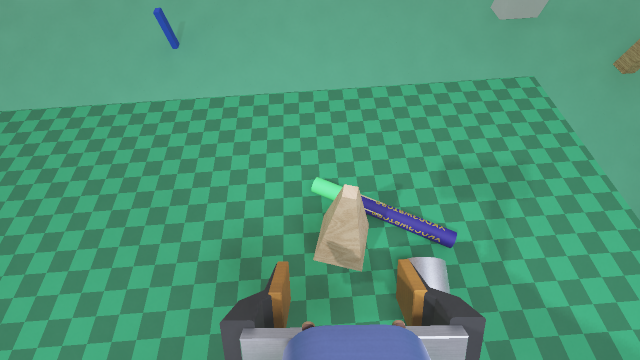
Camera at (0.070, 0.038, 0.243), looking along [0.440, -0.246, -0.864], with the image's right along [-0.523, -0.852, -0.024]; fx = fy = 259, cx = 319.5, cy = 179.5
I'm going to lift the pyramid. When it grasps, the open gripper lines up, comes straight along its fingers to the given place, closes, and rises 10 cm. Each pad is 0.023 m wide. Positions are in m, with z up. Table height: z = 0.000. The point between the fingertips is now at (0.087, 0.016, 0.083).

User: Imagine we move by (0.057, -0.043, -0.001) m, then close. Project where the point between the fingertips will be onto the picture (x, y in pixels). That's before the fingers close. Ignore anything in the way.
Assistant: (348, 175)

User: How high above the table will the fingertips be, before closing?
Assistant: 0.082 m

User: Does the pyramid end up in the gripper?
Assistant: Yes
